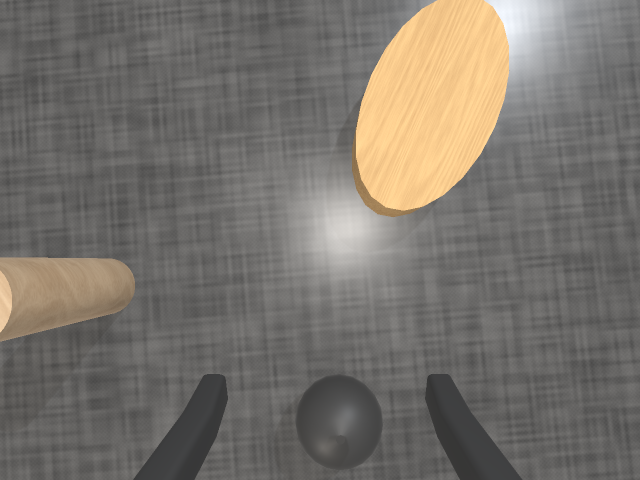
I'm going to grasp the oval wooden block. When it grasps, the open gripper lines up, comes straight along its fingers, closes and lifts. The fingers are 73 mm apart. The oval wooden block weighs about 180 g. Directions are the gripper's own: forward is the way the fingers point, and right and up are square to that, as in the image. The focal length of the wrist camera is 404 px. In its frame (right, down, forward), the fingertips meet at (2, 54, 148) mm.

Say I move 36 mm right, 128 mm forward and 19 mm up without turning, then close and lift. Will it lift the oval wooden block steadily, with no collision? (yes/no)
no

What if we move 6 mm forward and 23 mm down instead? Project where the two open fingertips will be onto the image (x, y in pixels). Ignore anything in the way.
(235, 421) and (417, 421)

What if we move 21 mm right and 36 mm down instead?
(287, 458) and (470, 458)
